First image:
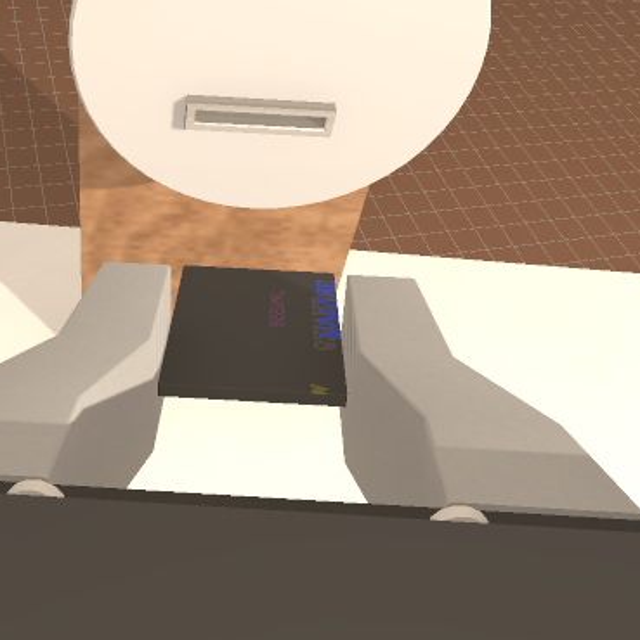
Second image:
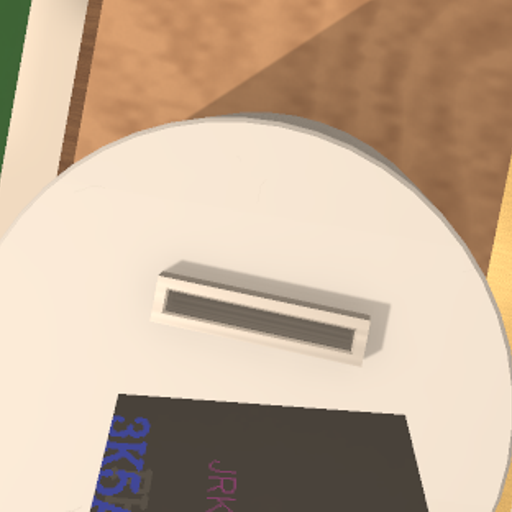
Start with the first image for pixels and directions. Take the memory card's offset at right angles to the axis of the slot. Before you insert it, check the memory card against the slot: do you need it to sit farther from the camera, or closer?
Closer
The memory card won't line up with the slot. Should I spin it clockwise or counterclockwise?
Spin it 5° clockwise.
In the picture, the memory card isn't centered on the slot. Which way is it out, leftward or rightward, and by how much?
Leftward, 4 mm
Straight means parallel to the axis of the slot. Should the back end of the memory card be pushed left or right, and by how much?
Right, 4°
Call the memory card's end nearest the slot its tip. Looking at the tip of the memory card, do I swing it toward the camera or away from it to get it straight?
Toward
